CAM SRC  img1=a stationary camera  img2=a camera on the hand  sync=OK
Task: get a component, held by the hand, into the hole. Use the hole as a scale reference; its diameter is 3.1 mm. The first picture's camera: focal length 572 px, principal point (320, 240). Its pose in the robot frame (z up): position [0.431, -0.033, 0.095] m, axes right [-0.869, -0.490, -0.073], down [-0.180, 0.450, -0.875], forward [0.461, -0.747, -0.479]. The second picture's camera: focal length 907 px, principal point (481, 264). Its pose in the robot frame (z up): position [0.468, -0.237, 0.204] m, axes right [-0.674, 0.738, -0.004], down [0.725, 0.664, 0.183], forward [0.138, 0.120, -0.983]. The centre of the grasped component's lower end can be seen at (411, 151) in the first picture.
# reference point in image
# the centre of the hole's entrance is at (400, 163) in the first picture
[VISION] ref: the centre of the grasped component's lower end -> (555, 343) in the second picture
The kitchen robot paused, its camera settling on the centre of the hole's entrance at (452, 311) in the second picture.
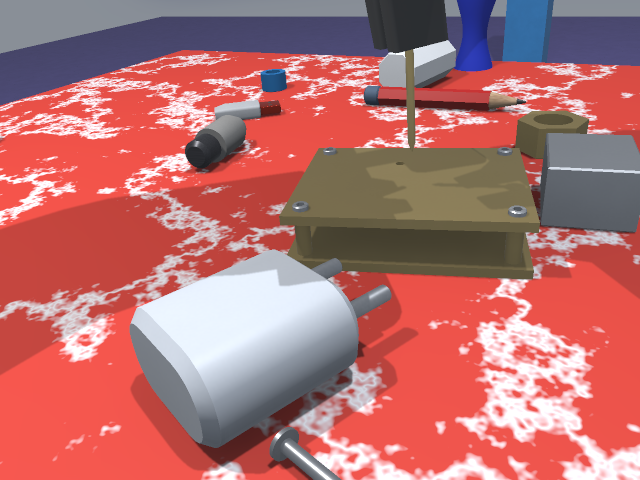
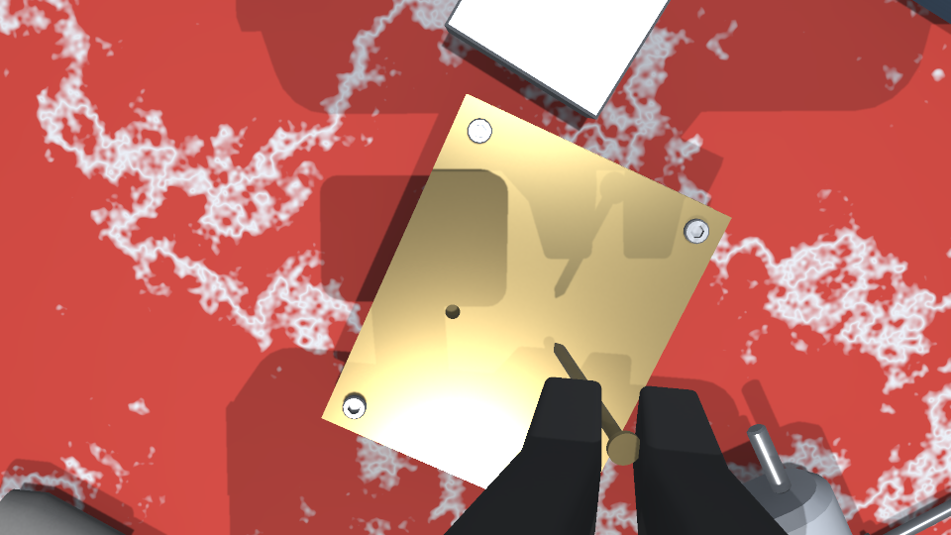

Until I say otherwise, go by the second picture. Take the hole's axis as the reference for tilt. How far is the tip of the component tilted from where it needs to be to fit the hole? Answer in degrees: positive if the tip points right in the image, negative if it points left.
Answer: -9°
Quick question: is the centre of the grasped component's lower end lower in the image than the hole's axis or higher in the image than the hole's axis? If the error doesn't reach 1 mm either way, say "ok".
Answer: Lower
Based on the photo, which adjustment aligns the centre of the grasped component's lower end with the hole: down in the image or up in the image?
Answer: Up
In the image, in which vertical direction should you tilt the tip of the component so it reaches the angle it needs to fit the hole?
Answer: Down
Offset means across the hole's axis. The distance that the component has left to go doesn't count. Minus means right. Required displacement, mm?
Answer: 21 mm
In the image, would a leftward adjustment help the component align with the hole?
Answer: Yes
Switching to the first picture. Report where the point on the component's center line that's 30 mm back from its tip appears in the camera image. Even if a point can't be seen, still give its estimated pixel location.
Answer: (409, 59)
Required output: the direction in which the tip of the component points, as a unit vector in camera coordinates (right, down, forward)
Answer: [0.12, 0.77, 0.62]
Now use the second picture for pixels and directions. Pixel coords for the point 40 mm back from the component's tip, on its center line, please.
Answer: (614, 433)
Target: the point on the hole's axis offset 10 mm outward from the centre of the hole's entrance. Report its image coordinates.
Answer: (450, 323)
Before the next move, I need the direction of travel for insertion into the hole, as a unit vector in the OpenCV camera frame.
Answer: [0.00, -0.18, 0.98]
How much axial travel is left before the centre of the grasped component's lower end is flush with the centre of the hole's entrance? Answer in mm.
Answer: 12 mm
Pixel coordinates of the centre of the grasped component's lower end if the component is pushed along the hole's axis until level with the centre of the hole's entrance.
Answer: (551, 328)
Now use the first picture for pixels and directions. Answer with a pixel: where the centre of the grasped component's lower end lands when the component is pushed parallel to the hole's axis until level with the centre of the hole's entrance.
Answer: (411, 186)
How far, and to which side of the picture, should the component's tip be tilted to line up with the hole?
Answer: 2° to the left
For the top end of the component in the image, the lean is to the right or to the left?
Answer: left
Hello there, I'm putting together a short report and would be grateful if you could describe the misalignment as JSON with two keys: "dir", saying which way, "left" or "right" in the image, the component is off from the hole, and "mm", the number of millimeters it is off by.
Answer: {"dir": "right", "mm": 4}
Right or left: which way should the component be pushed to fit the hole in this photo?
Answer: It should be pushed to the left.
